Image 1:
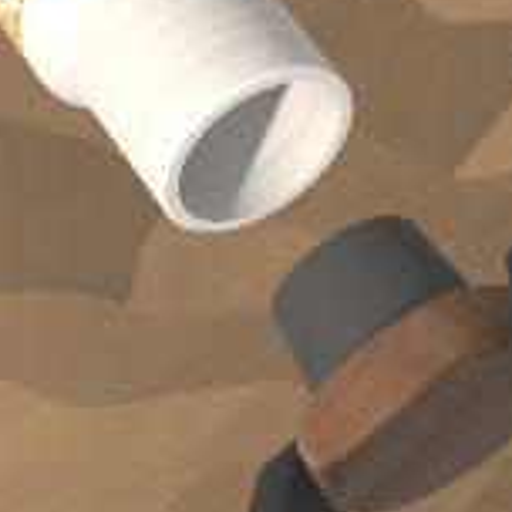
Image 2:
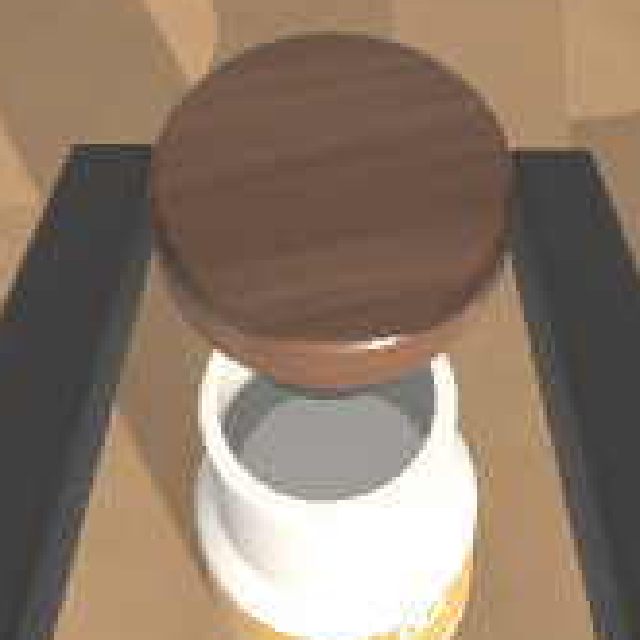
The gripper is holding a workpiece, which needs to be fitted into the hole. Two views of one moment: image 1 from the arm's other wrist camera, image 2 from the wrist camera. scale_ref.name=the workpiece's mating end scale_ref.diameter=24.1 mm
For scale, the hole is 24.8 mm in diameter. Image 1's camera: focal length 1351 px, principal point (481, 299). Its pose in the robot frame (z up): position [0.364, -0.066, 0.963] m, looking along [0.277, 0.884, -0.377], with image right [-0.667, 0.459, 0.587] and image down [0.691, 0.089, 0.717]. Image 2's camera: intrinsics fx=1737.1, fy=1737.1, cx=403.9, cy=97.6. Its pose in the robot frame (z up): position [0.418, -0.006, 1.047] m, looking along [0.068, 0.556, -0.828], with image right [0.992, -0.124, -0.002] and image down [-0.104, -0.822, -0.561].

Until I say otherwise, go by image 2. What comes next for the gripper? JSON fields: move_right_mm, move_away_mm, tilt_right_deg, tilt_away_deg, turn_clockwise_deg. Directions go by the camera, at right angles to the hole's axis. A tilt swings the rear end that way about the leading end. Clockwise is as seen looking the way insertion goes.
{"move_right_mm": -1.4, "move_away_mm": -1.1, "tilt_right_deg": -2, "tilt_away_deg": 2, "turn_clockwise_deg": 0}
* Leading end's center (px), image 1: (347, 275)
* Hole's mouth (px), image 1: (261, 153)
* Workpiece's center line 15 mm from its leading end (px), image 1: (409, 365)
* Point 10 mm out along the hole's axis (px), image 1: (302, 206)
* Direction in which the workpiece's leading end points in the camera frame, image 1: [-0.55, -0.74, 0.39]
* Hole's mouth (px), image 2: (327, 397)
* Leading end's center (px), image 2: (331, 301)
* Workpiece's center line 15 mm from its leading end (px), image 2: (332, 232)
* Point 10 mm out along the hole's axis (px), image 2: (323, 358)
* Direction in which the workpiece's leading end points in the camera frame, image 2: [-0.04, 0.54, 0.84]
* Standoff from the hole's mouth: 21.0 mm
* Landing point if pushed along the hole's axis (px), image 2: (338, 387)
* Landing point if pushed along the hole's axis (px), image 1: (260, 162)
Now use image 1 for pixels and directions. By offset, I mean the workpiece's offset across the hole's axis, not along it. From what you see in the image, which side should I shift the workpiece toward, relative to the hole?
The right
